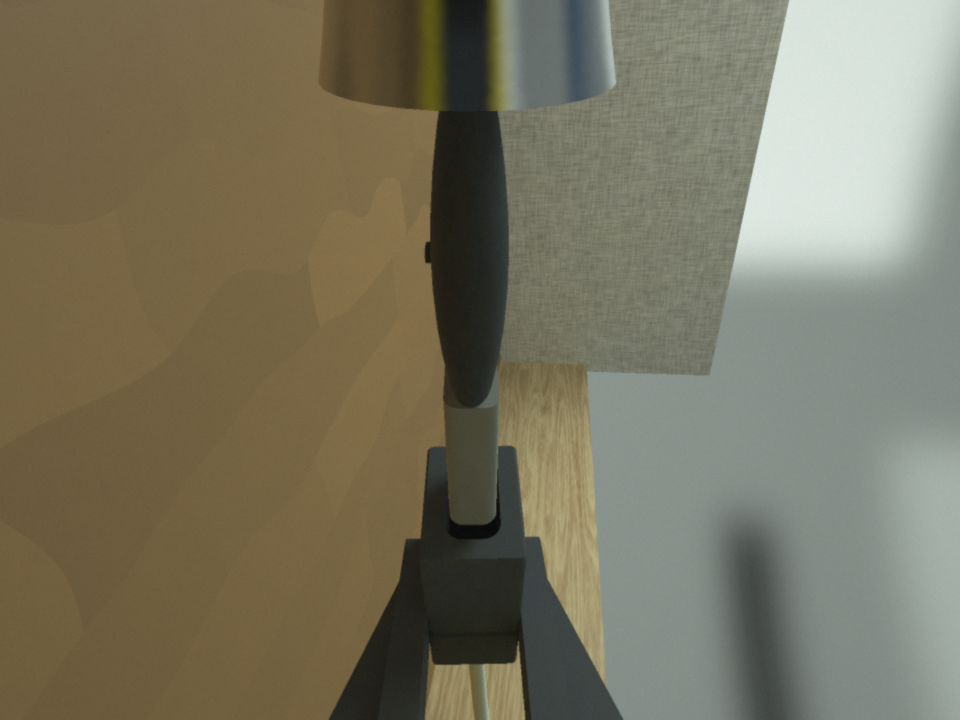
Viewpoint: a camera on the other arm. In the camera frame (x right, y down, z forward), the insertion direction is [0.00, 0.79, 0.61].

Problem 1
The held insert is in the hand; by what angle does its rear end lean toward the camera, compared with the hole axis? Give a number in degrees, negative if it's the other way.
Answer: 0
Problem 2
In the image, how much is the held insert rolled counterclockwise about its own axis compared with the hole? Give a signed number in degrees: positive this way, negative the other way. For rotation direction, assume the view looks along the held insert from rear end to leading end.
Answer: 0
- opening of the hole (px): (472, 496)
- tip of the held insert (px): (472, 488)
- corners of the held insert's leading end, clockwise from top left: (452, 457), (491, 456), (494, 524), (450, 524)
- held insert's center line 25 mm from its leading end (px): (470, 347)
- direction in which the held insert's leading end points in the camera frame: [0.00, 0.79, 0.61]
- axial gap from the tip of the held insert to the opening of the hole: 1.8 mm
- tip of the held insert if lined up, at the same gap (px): (472, 488)
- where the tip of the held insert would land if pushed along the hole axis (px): (472, 496)
